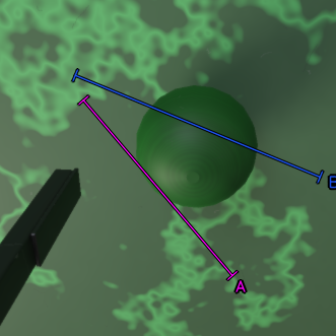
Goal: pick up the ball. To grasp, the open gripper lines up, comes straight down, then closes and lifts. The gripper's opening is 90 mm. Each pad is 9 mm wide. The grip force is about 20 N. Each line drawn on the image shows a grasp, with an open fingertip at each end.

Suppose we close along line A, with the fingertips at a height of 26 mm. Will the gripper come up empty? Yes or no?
Yes
